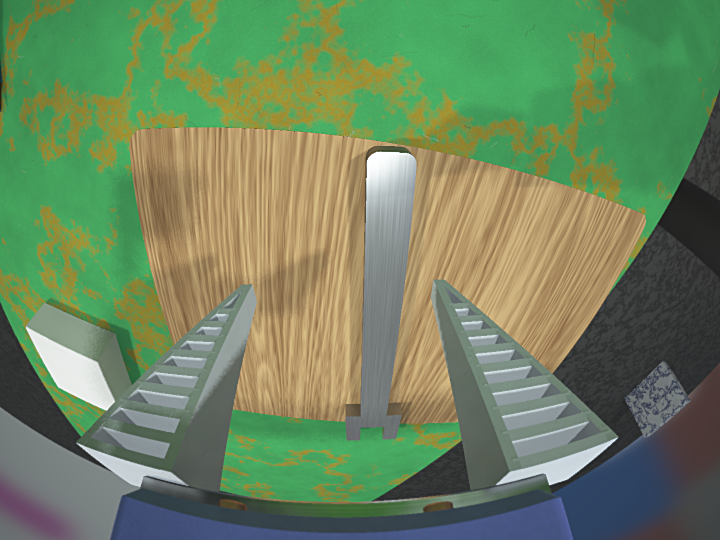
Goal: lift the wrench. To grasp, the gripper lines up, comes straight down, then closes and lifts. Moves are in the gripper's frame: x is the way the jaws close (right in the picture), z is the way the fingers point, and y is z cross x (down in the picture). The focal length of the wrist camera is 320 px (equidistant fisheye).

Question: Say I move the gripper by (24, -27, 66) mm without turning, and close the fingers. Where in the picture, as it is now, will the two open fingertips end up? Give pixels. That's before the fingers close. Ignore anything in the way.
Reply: (325, 164) and (453, 164)

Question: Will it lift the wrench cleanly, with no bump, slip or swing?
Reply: No.

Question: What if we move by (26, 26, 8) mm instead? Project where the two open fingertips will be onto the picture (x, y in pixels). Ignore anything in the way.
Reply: (329, 326) and (475, 320)

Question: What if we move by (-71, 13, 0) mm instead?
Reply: (124, 315) and (248, 319)

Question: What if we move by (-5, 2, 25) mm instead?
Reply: (258, 261) and (407, 257)

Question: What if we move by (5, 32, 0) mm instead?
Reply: (282, 351) and (433, 346)

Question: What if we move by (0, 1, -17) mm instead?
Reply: (244, 327) and (441, 323)

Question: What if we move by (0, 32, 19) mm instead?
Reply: (277, 320) and (415, 317)

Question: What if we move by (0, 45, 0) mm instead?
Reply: (276, 368) and (418, 365)

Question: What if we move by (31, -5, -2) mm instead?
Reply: (335, 284) and (511, 278)
